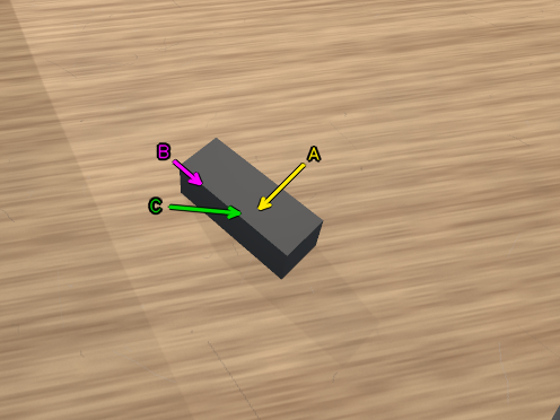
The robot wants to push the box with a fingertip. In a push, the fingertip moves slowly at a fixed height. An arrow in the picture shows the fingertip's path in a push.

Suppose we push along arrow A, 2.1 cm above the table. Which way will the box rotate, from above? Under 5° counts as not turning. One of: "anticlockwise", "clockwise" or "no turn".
clockwise
